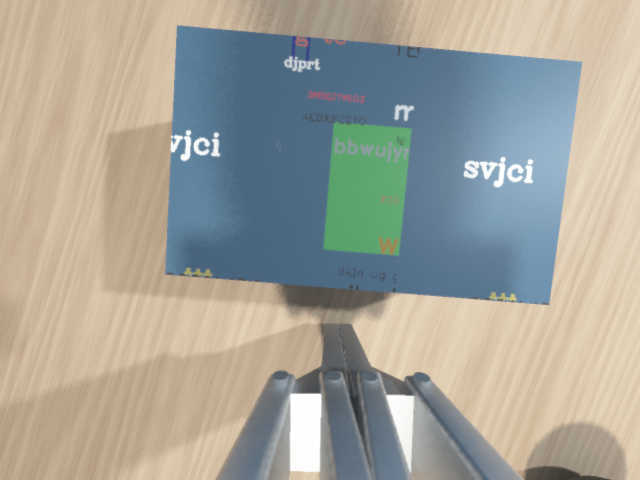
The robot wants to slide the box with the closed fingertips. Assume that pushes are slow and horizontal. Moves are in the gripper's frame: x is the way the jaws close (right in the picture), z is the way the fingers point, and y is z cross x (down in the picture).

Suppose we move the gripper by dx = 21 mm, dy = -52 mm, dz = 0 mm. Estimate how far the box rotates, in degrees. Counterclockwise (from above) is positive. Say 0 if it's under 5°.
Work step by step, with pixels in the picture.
The push goes from (337, 346) to (385, 237).
In the picture, it goes mostly up.
The center of mass is at (356, 184). Projected to the push's height, it's at (351, 190).
The push's line passes right of the center of mass.
Pushing up, right of the center of mass, turns it counterclockwise.
Answer: 6

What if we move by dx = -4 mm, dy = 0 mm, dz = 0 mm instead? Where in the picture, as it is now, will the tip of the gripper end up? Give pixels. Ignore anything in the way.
(329, 346)

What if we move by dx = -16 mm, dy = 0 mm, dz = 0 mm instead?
(304, 345)

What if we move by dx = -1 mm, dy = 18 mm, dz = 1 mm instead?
(335, 381)

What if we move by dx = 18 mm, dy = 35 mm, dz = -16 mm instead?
(380, 446)

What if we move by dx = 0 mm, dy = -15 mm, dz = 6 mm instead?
(337, 311)
